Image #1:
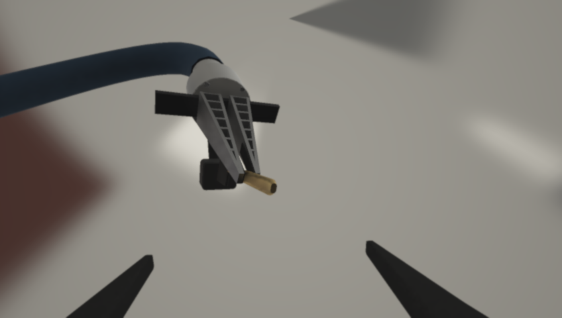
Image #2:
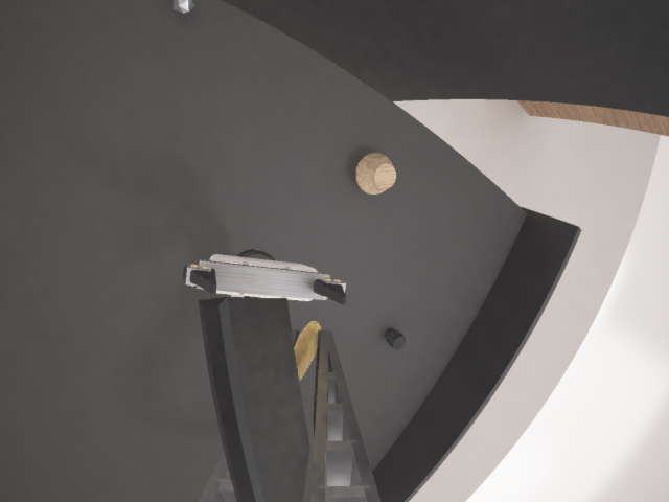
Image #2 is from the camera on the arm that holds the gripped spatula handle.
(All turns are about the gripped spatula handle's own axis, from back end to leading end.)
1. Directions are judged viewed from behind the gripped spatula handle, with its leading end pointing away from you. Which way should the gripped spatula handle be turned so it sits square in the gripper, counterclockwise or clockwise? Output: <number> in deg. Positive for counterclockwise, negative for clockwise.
-8
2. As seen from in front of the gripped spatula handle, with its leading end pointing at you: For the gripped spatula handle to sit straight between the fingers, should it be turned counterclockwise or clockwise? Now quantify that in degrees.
counterclockwise, 8°
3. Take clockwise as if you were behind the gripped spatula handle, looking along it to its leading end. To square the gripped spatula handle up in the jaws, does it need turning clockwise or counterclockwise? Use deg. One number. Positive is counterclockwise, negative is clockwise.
-8
